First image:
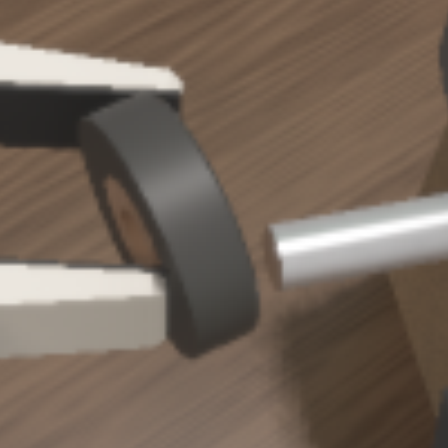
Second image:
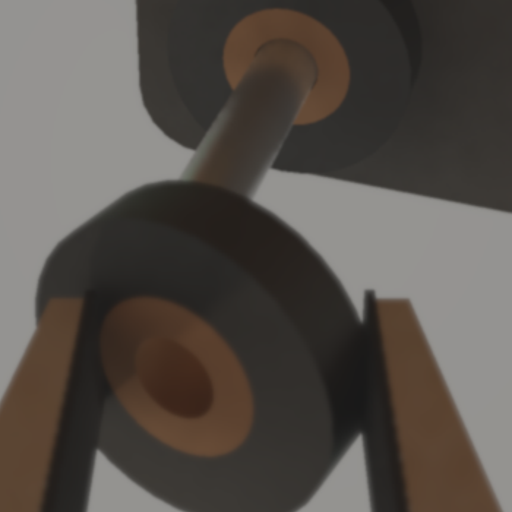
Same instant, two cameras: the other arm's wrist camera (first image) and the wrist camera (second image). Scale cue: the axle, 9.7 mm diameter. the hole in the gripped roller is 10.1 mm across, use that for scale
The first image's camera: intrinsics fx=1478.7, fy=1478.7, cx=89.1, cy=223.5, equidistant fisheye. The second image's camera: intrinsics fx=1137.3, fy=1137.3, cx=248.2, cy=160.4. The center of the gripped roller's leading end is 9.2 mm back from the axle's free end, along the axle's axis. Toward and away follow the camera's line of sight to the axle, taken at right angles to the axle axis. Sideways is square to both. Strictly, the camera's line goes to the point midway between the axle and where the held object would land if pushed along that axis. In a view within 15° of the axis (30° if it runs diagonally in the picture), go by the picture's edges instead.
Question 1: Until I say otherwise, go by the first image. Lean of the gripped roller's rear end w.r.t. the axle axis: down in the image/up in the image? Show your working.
Leading end at x=199, y=210
10 mm back along its center line: x=137, y=239
If it were straight, that would be at x=131, y=222
The difference has a component of 17.7 px down in the image
At about 7.01 px/mm, that's 17.7 / 7.01 = 2.5 mm
Its rear end leans asin(2.5 / 10) = 14° that way, so its leading end points up in the image
=> down
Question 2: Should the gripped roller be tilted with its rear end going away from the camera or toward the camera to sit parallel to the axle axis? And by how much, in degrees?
away, 2°
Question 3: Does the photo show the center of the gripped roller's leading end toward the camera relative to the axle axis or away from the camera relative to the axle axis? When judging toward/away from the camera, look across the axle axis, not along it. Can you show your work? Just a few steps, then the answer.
The first image: leading end at x=199, y=210, axle at x=272, y=258
The second image: leading end at x=224, y=329, axle at x=183, y=245
Let g be the gap along the axis, d the offset away from the first image's camera, and s the offset downward in the first image
s ≈ -8.6 mm
In the first image it looks 9.2 mm out along the axis: 0.97 g + 0.24 d = 9.2
In the second image it looks 5.9 mm out along the axis: 0.69 g - 0.72 d - 0.05 s = 5.9
Solving: g = 9.2 mm, d = 1.2 mm
=> away
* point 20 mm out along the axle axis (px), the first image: x=137, y=282
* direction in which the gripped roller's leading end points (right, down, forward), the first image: [0.90, -0.41, 0.16]
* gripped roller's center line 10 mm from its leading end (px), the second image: x=174, y=378
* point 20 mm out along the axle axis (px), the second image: x=118, y=359
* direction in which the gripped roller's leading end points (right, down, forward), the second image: [0.52, -0.41, 0.76]
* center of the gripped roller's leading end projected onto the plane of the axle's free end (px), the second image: x=248, y=278
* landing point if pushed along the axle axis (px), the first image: x=260, y=200
